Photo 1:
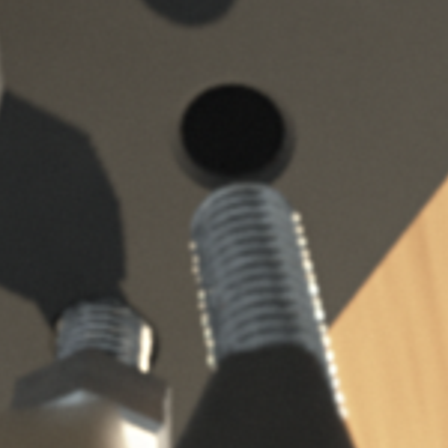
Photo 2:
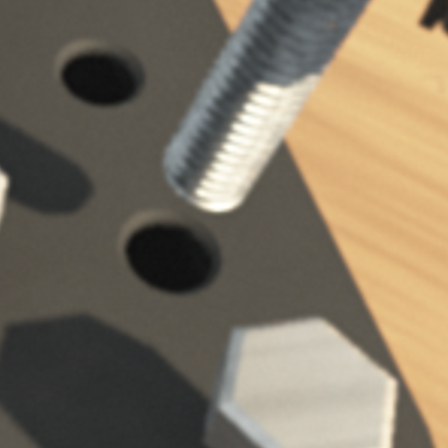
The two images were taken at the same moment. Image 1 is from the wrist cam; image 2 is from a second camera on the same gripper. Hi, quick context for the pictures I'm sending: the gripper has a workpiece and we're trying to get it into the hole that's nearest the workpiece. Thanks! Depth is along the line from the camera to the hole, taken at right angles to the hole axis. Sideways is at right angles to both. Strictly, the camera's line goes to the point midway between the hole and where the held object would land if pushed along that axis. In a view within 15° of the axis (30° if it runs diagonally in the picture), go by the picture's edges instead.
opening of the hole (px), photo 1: (232, 138)
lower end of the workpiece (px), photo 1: (243, 225)
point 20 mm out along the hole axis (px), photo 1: (230, 291)
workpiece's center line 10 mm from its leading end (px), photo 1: (262, 318)
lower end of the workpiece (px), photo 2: (202, 176)
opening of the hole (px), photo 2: (169, 251)
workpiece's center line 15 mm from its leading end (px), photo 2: (269, 67)
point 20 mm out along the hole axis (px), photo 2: (215, 120)
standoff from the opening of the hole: 11.6 mm
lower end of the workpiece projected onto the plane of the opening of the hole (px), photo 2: (177, 248)
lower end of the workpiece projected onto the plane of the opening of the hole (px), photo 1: (243, 141)

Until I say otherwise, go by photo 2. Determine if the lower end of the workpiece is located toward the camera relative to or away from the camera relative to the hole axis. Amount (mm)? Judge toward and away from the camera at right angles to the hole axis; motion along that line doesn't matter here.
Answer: 0.7 mm away

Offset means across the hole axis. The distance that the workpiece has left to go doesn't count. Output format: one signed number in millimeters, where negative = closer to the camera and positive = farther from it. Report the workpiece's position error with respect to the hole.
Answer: 0.7

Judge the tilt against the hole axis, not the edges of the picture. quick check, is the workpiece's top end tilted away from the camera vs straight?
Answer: yes

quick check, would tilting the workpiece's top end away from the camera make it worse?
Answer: yes
